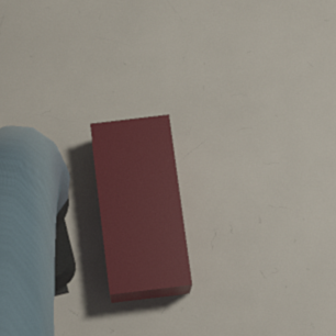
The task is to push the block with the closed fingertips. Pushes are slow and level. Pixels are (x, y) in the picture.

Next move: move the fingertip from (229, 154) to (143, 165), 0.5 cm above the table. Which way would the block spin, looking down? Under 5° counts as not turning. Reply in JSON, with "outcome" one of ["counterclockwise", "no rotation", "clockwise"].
{"outcome": "counterclockwise"}
